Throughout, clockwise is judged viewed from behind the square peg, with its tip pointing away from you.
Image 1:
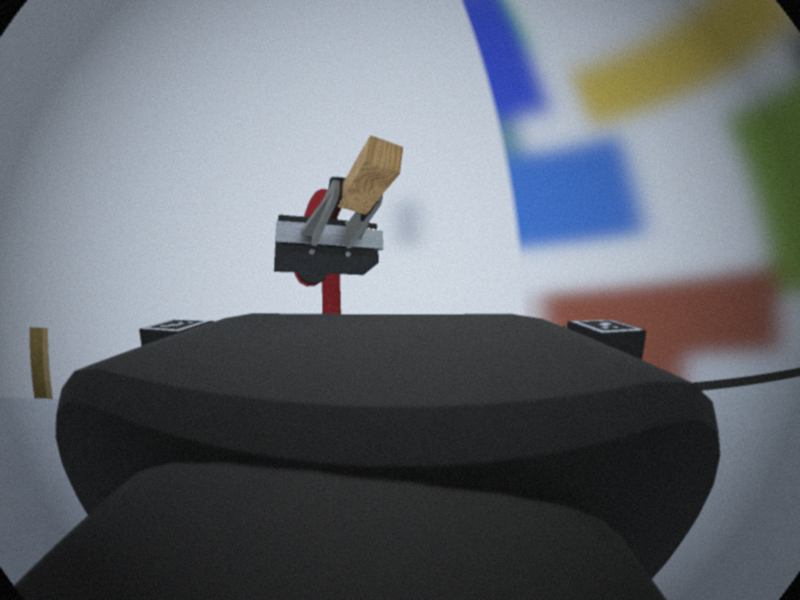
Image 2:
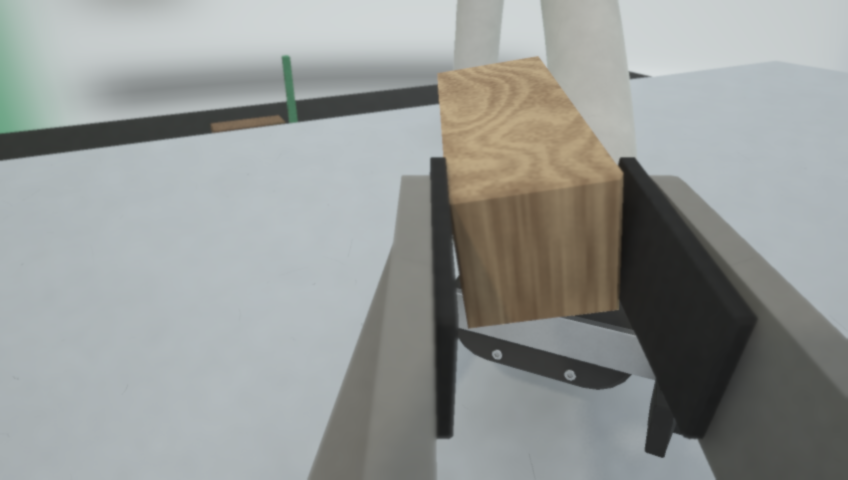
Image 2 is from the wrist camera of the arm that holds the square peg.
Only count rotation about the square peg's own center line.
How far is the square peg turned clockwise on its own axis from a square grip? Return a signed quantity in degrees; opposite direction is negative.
-9.6
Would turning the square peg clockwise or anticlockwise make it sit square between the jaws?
clockwise
